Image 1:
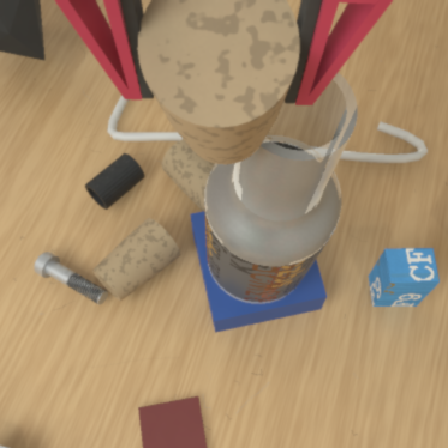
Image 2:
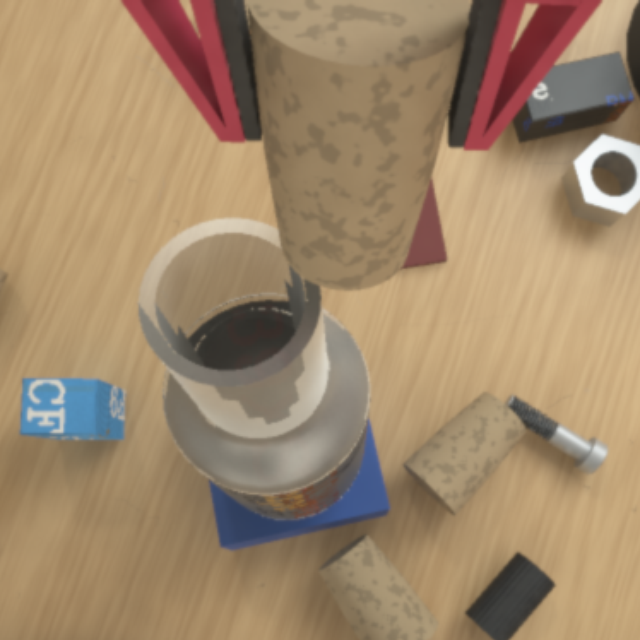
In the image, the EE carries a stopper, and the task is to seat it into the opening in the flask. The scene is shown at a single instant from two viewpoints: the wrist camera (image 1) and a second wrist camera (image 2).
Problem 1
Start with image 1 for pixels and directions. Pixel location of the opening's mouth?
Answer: (298, 106)
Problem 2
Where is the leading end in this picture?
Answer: (224, 120)
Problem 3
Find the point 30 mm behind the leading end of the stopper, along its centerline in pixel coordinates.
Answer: (220, 64)
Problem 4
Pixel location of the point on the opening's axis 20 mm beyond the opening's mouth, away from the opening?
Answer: (315, 46)
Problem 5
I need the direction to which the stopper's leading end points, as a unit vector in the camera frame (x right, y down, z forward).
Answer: [0.01, -0.04, 1.00]
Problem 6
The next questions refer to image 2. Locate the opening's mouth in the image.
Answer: (230, 299)
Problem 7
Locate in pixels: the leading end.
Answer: (345, 241)
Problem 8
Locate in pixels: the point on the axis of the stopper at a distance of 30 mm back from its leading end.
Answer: (356, 55)
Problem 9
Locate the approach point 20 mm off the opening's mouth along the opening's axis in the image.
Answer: (204, 237)
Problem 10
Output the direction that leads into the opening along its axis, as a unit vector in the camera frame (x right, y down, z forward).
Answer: [-0.04, 0.25, 0.97]
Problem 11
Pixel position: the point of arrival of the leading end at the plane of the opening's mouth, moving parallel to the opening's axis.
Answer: (345, 257)
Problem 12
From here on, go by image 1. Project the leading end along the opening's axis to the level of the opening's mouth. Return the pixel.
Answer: (224, 133)
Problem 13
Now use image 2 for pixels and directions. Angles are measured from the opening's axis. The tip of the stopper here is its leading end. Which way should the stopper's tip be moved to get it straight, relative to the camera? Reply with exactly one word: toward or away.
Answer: away
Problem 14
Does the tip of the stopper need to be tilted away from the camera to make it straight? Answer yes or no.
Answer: yes
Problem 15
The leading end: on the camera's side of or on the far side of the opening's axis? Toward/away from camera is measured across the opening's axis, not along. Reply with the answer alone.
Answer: Far side
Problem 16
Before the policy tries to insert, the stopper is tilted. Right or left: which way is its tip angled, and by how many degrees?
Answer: Left, 5.8 degrees
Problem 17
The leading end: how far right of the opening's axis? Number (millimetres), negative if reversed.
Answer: 19.1
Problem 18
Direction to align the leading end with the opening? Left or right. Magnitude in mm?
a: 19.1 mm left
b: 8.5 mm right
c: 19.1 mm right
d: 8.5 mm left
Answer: a
